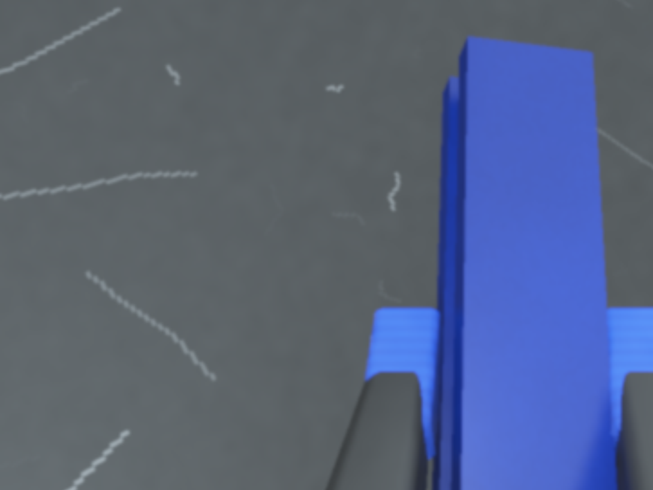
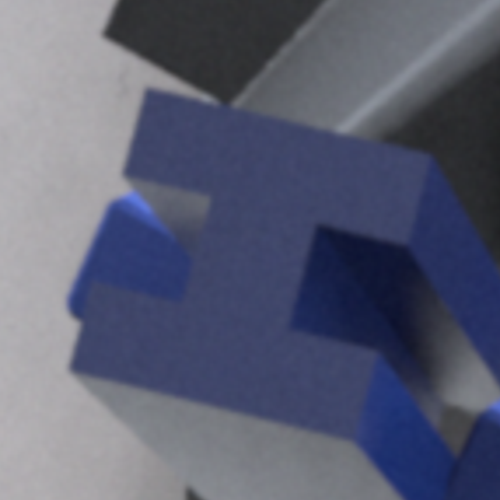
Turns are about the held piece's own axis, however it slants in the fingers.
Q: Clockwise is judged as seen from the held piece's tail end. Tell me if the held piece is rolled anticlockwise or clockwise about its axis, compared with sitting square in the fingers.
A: clockwise
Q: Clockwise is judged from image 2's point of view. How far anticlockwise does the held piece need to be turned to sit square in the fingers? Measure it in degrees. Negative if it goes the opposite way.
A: -16
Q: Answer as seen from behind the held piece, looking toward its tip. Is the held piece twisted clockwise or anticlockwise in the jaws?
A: clockwise
